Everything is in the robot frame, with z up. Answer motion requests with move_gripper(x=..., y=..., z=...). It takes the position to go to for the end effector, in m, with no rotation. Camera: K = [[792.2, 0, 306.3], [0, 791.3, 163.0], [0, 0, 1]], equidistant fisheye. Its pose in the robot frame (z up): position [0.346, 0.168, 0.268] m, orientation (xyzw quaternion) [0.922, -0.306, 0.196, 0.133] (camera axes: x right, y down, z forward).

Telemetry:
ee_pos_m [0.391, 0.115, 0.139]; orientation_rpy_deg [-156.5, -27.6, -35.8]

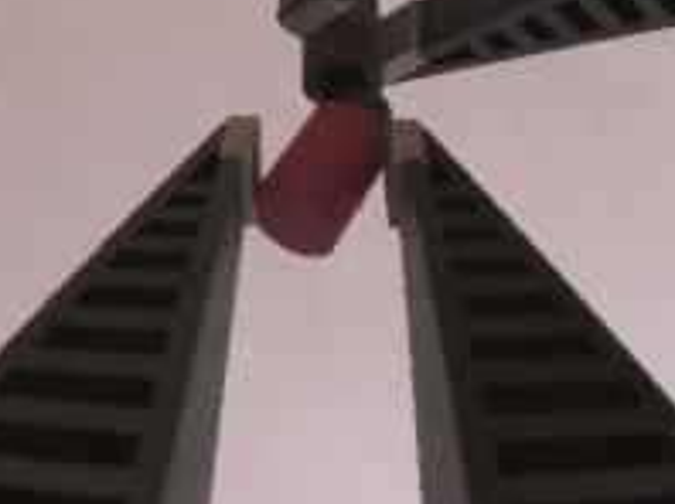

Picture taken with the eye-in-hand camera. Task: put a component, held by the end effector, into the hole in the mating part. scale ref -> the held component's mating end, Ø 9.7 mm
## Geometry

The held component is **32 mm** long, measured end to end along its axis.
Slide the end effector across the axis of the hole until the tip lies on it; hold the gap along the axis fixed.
move_gripper(x=0.387, y=0.119, z=0.138)
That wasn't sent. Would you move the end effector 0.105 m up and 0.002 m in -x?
move_gripper(x=0.389, y=0.115, z=0.244)
